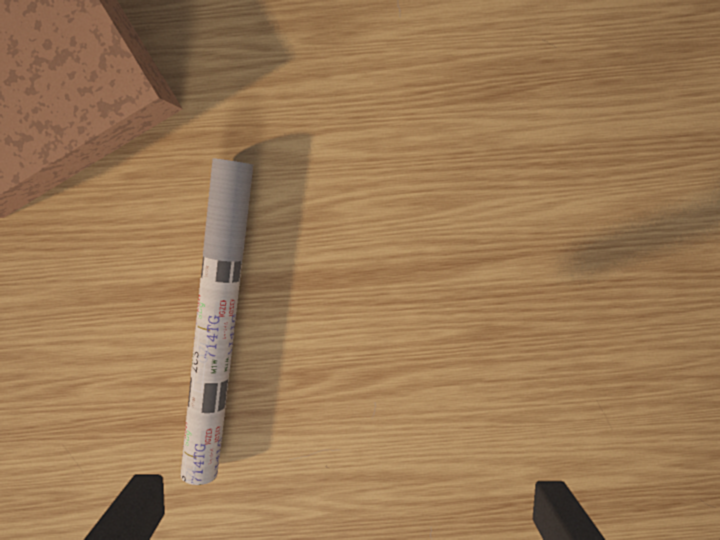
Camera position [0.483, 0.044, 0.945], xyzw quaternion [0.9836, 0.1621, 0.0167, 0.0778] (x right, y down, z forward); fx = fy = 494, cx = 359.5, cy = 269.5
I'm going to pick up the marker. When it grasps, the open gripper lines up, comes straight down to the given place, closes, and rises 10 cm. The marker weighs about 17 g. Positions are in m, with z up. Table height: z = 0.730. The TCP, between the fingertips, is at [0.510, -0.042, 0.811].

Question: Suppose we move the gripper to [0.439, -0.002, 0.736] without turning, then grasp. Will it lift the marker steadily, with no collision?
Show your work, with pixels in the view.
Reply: Open fingertips: [94, 258] and [351, 263]
Their height above the table: 0.006 m
Way in: clear.
The fingers overlap it by 0.010 m from their tips.
Width at the pads: 0.017 m
Once gripped, the pads press on it head-on.
Weight: about 17 g
Center of mass: [215, 325], 0.029 m horizontally from the middle of where it's gripped
The pads can hold that.
Answer: Yes
